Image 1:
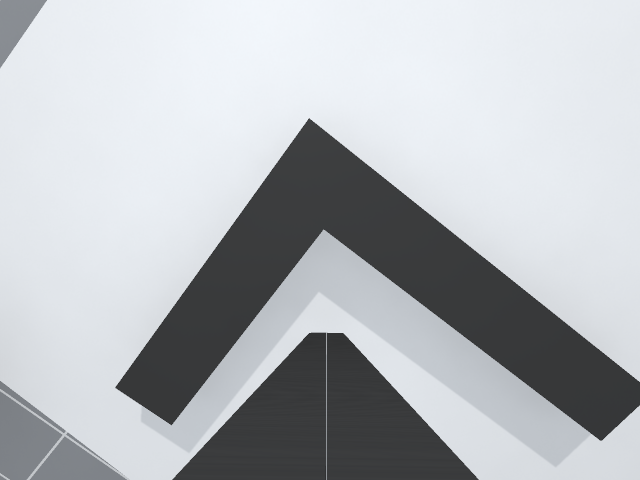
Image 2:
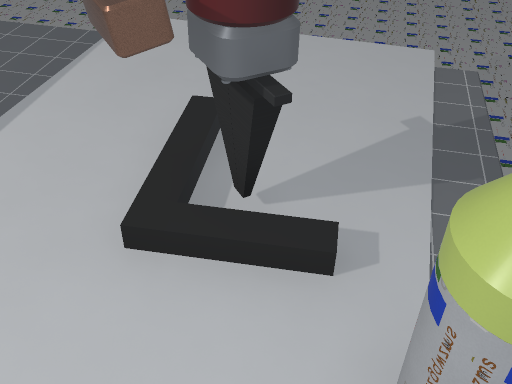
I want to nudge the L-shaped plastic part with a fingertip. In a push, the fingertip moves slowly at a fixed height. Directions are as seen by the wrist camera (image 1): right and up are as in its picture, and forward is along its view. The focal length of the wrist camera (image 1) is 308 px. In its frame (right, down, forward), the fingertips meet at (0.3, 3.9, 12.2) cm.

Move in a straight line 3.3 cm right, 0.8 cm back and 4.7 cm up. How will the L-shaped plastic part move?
It slides along with almost no turn.

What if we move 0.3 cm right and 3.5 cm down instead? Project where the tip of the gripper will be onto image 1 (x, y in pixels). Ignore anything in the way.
(334, 426)

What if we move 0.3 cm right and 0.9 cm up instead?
(334, 315)

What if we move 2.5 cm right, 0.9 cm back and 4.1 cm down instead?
(395, 456)
